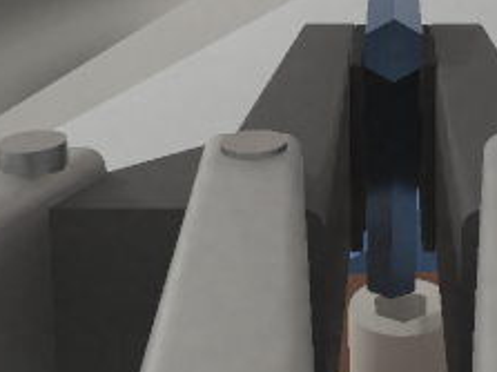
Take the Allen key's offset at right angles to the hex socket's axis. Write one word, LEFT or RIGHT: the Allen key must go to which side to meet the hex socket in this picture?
RIGHT
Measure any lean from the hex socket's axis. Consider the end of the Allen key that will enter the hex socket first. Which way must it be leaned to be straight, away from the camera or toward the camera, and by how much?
Toward the camera, 2°
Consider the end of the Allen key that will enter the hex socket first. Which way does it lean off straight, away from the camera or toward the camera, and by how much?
Away from the camera, 2°
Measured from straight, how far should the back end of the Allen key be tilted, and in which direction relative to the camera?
2°, away from the camera
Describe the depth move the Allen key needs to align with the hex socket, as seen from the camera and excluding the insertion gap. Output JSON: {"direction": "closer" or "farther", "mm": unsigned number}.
{"direction": "farther", "mm": 1}
